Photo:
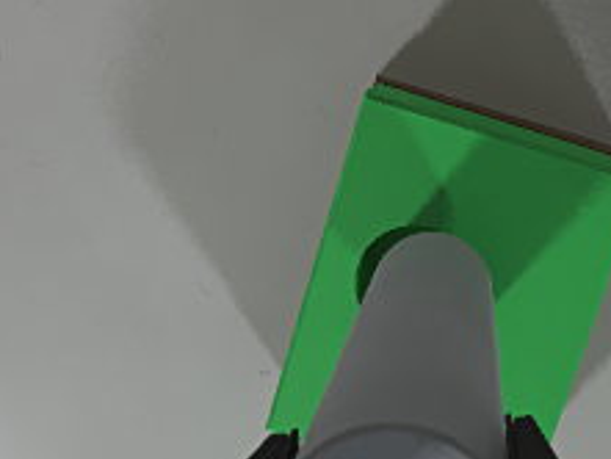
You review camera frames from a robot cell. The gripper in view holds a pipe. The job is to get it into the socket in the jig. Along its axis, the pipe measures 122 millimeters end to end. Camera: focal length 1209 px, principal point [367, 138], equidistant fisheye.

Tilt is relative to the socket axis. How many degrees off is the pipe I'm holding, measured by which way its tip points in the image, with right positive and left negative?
-2°
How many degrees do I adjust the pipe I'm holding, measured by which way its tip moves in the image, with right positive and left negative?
2°
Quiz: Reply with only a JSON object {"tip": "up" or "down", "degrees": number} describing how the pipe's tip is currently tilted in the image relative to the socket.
{"tip": "down", "degrees": 3}
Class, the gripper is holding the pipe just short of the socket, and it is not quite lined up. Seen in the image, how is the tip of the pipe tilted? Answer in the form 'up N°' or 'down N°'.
down 3°
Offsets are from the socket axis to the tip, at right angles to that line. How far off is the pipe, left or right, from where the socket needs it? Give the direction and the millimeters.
3.9 mm right
